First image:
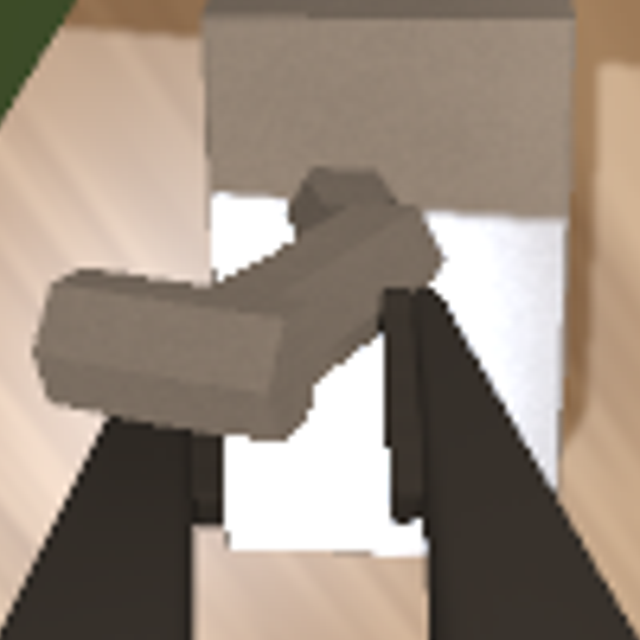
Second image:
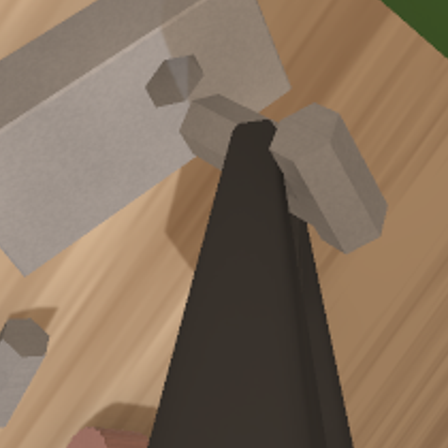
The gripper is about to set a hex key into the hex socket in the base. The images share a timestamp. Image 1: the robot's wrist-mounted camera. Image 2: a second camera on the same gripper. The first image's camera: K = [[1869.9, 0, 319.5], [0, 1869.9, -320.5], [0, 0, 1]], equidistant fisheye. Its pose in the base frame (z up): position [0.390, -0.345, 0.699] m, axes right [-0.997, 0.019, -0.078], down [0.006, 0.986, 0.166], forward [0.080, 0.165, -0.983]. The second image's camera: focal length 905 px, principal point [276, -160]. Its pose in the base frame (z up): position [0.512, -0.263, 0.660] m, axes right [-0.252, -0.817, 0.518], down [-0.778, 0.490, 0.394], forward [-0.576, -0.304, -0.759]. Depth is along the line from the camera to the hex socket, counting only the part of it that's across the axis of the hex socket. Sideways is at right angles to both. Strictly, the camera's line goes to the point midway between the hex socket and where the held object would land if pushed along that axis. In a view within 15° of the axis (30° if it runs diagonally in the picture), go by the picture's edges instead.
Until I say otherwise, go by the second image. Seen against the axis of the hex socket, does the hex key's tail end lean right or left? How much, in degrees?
15° right
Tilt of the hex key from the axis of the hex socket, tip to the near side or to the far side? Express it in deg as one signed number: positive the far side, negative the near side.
15
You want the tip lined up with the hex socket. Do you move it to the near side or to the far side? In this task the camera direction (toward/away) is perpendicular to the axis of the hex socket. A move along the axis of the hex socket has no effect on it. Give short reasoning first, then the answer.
The second image: tip at [203, 122], hex socket at [175, 81]
The first image: tip at [390, 253], hex socket at [345, 217]
Let g be the gap along the axis, d the offset away from the second image's camera, and s the offset to the right in the second image
s ≈ -0.2 mm
In the second image it looks 8.0 mm out along the axis: 0.73 g + 0.68 d = 8.0
In the first image it looks 4.1 mm across the axis (right is positive): 0.97 d - 0.25 s = 4.1
Solving: g = 7.1 mm, d = 4.2 mm
Answer: Near side
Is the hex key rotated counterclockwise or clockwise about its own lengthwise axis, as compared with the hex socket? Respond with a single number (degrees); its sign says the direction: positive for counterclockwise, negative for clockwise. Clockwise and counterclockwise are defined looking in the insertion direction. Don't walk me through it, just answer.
0
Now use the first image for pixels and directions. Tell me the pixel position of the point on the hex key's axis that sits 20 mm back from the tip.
[300, 313]
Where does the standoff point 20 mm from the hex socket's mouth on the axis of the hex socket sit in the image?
[327, 332]
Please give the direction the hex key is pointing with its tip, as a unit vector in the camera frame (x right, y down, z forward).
[0.35, 0.07, 0.93]
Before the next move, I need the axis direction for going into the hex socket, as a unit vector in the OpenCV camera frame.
[0.08, -0.17, 0.98]
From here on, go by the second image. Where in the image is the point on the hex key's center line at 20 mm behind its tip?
[279, 163]
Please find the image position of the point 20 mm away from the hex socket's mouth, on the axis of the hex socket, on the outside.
[234, 162]
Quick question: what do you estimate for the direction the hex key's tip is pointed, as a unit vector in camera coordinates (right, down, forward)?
[-0.60, -0.04, 0.80]
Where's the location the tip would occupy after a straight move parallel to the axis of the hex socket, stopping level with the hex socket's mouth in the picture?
[184, 95]
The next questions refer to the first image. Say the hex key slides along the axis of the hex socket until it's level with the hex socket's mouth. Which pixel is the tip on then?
[394, 215]
